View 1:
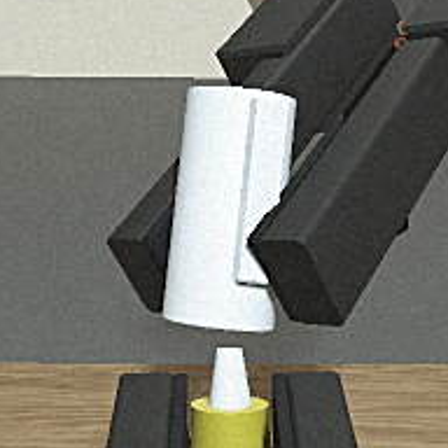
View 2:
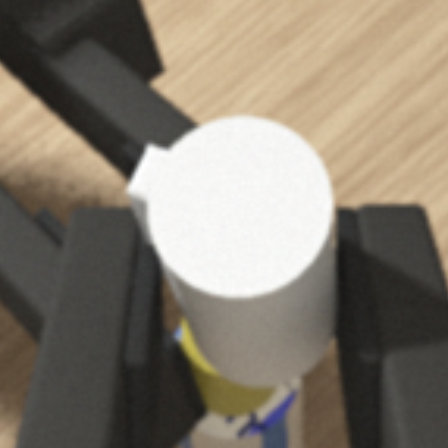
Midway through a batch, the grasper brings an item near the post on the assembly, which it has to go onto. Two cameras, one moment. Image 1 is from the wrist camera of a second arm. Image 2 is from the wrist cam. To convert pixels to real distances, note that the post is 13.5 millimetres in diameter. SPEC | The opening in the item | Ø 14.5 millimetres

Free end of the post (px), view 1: (229, 350)
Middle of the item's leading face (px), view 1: (217, 324)
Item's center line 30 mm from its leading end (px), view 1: (236, 141)
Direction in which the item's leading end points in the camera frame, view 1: [-0.11, 0.99, -0.12]
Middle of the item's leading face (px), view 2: (262, 309)
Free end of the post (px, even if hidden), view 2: (225, 301)
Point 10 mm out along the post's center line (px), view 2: (221, 265)
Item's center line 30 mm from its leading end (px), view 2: (245, 229)
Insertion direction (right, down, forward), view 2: [0.03, 0.66, 0.75]
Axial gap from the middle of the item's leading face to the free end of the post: 3 mm
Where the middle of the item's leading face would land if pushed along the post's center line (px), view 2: (263, 320)
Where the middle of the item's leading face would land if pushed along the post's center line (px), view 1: (217, 344)
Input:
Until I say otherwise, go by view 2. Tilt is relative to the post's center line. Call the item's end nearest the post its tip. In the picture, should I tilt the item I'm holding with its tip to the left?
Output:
Yes
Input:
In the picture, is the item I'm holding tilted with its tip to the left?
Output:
No
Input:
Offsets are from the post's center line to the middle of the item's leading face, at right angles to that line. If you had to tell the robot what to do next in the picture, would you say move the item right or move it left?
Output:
I'd say move it left.
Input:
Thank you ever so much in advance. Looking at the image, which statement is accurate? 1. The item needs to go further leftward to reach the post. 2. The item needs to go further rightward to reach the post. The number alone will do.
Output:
1
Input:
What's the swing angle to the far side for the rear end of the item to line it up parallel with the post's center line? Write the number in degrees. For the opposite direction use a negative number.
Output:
+7.7
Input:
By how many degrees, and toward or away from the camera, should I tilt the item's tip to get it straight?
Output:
7.7 degrees, toward the camera.
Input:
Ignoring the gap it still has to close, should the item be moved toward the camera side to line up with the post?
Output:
No
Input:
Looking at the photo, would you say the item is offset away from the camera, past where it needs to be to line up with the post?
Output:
No
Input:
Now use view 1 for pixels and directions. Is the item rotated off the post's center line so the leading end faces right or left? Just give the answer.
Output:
Left
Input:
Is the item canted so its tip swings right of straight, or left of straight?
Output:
Left
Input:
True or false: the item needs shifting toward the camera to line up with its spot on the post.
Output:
True
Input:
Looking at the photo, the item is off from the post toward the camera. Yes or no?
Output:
No
